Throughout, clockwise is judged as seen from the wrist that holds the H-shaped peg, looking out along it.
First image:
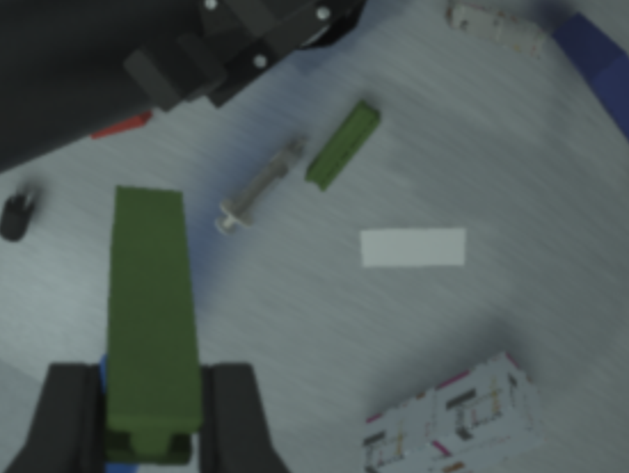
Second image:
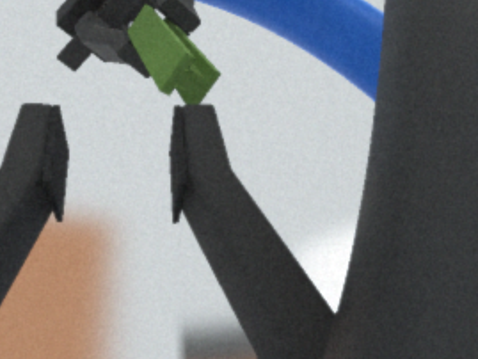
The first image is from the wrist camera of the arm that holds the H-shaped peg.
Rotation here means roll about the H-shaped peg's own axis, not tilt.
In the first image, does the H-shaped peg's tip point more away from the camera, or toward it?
Away

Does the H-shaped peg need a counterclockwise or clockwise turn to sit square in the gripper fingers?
Counterclockwise
